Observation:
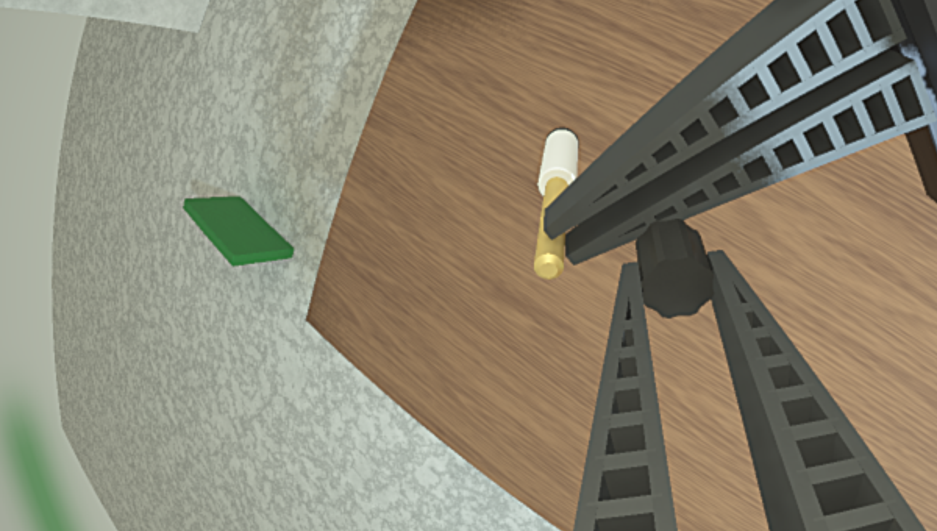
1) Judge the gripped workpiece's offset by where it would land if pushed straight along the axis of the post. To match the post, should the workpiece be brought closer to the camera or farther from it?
Farther
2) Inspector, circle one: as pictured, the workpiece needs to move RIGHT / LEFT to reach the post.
Left
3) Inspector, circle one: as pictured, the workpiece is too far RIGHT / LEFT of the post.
Right
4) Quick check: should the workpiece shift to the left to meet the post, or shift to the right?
It should shift to the left.
